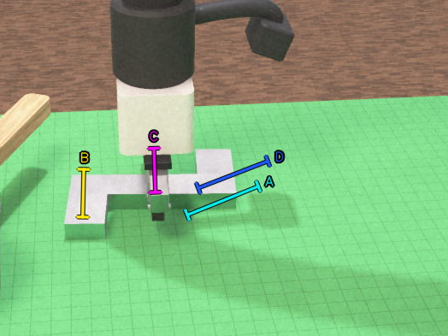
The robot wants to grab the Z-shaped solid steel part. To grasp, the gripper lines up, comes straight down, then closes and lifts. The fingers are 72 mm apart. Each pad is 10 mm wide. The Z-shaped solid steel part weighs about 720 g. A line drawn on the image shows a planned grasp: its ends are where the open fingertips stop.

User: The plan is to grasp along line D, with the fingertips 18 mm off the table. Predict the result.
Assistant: The fingers miss it, and close on air.
